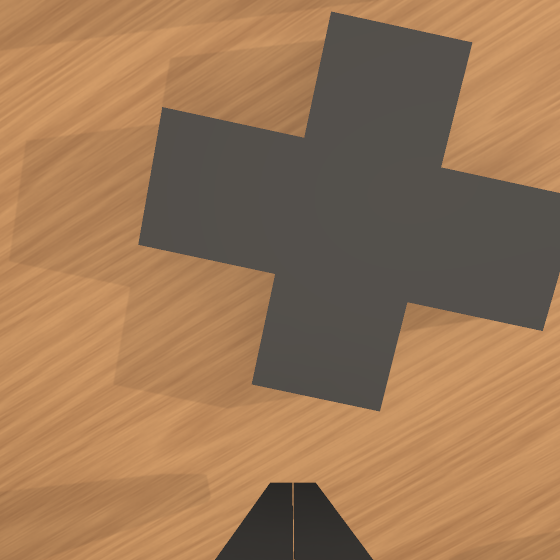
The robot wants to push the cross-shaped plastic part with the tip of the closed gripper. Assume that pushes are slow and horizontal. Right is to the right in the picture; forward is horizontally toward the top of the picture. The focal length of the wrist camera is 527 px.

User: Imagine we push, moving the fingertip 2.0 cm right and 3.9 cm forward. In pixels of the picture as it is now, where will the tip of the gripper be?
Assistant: (380, 337)

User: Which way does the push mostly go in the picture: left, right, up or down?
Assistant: up

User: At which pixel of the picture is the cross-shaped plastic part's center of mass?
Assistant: (351, 220)

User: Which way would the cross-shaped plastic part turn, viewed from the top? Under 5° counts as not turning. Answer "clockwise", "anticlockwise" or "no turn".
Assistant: anticlockwise

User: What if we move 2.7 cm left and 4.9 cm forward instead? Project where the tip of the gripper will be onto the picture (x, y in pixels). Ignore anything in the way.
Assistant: (176, 294)

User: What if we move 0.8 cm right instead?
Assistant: (326, 495)
